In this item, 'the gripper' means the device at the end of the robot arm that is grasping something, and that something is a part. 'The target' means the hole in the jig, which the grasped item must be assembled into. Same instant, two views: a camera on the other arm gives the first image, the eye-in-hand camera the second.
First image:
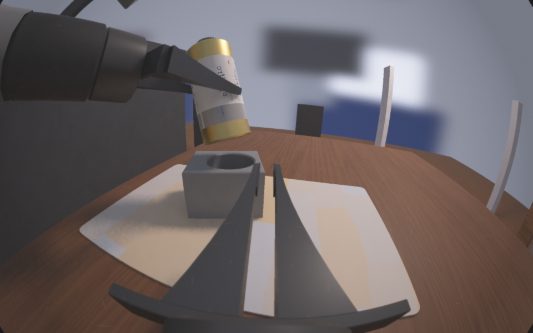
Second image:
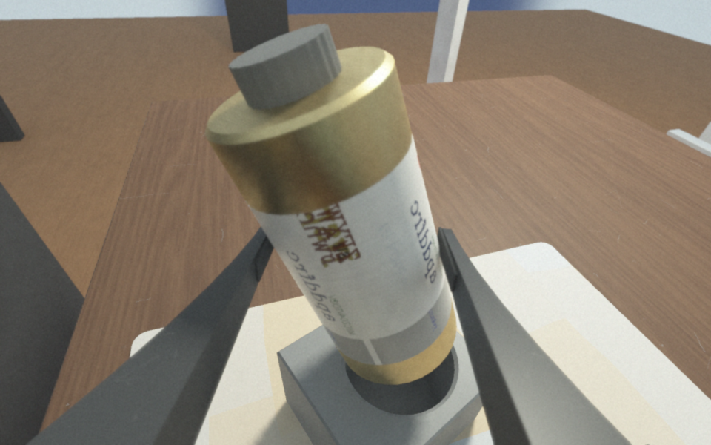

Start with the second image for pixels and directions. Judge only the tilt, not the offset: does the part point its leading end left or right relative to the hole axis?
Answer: right
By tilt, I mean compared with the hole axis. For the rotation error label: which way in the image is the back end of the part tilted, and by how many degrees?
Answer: Left, 20°
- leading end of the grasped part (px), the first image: (227, 139)
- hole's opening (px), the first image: (230, 160)
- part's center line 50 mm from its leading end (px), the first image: (219, 102)
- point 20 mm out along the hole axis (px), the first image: (230, 145)
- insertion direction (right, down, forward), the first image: [-0.05, 0.94, 0.35]
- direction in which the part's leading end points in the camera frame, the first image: [0.23, 0.96, 0.15]
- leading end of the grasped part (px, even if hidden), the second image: (396, 328)
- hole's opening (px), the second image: (399, 355)
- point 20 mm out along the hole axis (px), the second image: (403, 336)
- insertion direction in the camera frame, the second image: [-0.04, 0.75, 0.66]
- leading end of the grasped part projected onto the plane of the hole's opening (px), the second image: (391, 355)
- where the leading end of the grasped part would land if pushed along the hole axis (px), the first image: (227, 159)
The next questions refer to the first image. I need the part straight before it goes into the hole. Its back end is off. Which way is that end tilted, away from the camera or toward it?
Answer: Away from the camera.
